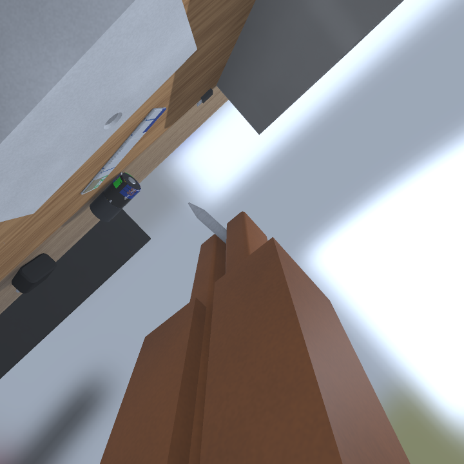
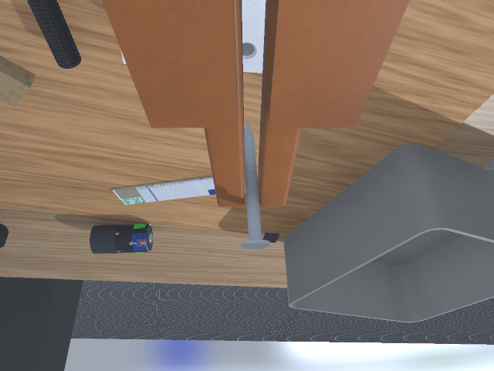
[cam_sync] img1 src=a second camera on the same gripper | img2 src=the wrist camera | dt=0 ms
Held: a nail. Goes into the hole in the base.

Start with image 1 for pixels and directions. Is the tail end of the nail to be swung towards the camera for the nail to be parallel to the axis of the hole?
Yes
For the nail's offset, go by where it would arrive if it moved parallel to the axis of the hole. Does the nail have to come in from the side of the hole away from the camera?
Yes
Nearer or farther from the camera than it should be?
farther
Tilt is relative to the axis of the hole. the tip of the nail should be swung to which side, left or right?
right
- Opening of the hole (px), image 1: (113, 120)
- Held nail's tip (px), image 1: (188, 202)
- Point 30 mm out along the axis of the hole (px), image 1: (167, 179)
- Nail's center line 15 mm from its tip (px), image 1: (215, 226)
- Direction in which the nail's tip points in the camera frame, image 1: [-0.70, -0.64, -0.32]
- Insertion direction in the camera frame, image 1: [-0.67, -0.73, -0.14]
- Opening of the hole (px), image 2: (246, 50)
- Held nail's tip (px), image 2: (247, 122)
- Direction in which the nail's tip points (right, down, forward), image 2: [-0.06, -0.93, 0.37]
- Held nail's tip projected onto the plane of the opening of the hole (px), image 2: (245, 53)
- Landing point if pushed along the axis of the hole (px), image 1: (113, 122)
